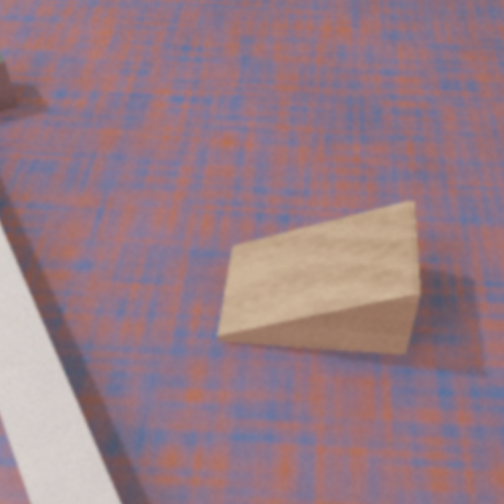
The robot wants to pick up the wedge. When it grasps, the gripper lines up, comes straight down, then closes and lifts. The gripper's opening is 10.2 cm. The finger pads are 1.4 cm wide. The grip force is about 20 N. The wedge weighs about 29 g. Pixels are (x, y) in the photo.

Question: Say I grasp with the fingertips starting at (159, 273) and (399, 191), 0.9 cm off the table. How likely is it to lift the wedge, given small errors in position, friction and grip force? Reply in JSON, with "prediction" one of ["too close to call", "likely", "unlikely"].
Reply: {"prediction": "unlikely"}
